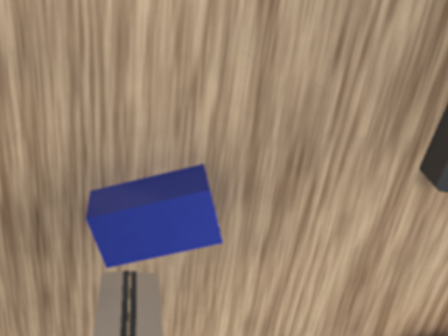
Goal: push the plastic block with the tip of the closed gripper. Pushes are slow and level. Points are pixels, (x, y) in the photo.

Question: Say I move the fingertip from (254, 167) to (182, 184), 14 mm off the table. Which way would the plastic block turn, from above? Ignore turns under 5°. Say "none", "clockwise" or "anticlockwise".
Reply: anticlockwise
